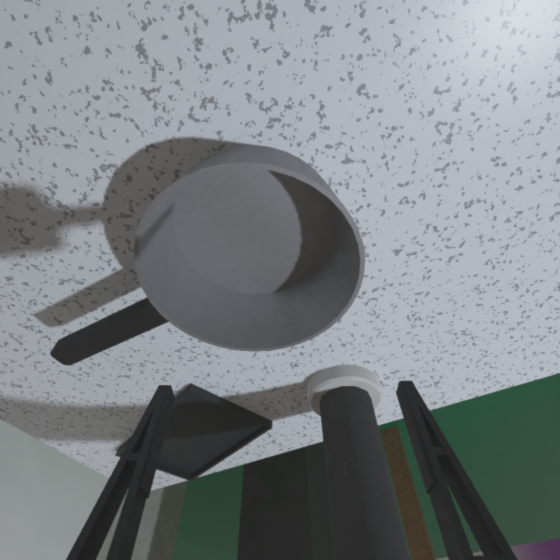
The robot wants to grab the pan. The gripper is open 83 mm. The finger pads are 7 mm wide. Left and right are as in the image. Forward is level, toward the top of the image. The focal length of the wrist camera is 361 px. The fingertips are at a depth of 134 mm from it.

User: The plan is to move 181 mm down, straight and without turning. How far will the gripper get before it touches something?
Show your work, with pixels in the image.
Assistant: Path of the gripper's tip: (285, 388) to (280, 190)
Height above the table: 197 mm to 16 mm
After 132 mm, a finger hits the pan at (345, 219).
Answer: About 132 mm

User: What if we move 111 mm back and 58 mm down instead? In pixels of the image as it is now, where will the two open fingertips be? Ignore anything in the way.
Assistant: (221, 417) and (342, 415)

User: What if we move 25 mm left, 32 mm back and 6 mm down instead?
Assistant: (132, 425) and (322, 421)

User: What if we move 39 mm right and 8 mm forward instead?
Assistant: (278, 376) and (511, 372)

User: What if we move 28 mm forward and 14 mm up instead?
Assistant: (145, 372) and (429, 366)

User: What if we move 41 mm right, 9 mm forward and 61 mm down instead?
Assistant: (281, 274) and (450, 270)

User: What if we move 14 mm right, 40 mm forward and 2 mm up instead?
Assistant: (195, 316) and (473, 310)

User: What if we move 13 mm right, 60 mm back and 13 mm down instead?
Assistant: (227, 441) and (393, 438)

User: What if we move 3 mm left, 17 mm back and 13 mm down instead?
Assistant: (180, 390) and (374, 386)
